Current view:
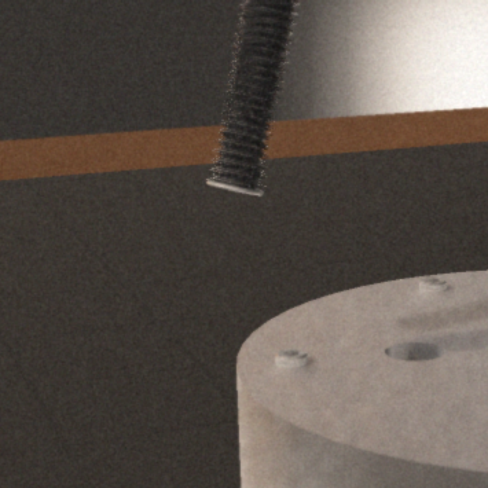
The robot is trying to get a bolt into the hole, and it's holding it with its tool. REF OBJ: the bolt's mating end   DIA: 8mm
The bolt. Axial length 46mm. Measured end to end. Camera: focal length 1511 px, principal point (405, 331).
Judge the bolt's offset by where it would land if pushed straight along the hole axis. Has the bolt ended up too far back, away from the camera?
No
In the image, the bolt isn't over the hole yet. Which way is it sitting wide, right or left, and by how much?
Left, 24 mm
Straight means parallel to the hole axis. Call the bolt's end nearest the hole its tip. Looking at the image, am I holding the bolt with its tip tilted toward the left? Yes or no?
Yes
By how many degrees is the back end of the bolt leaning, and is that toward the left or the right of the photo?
12°, toward the right.
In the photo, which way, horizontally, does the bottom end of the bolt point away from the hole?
Left
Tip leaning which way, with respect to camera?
Toward the camera.
